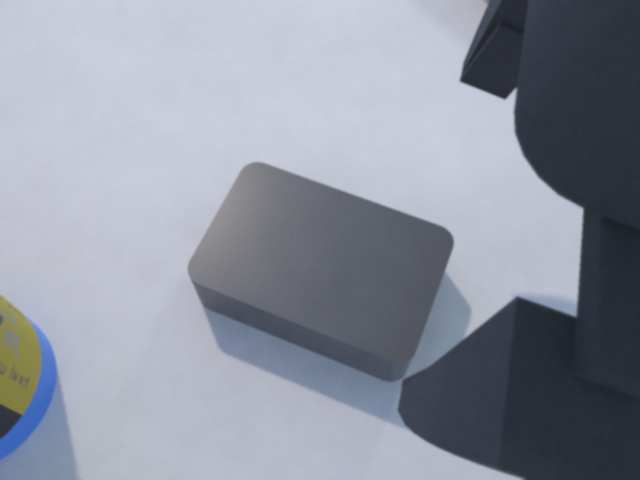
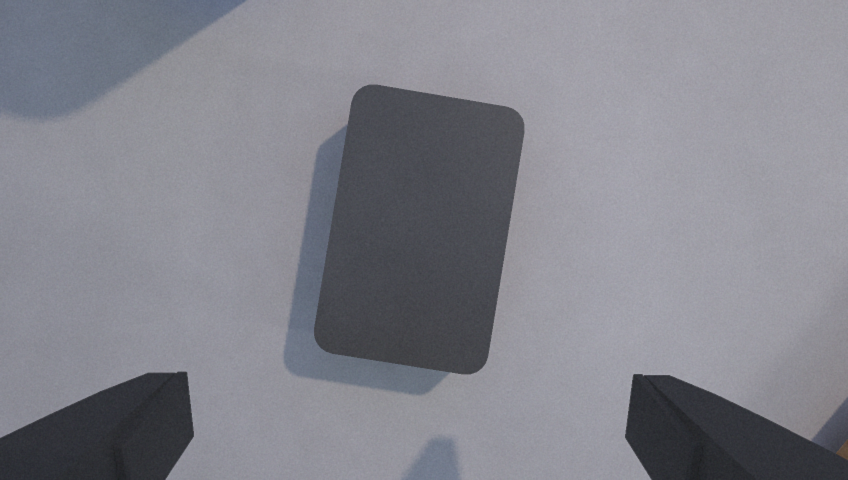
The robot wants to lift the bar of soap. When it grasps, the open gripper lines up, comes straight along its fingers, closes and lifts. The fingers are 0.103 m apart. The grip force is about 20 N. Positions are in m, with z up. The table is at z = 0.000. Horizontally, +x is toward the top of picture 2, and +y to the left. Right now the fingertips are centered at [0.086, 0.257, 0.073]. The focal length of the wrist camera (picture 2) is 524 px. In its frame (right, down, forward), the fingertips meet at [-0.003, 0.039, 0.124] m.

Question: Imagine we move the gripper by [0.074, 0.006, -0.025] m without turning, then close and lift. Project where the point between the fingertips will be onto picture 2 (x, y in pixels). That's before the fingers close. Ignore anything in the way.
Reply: [390, 116]

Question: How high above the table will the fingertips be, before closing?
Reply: 0.048 m

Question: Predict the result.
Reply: The fingers miss it, and close on air.

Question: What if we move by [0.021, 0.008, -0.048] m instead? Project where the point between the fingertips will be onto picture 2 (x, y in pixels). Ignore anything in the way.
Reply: [386, 295]
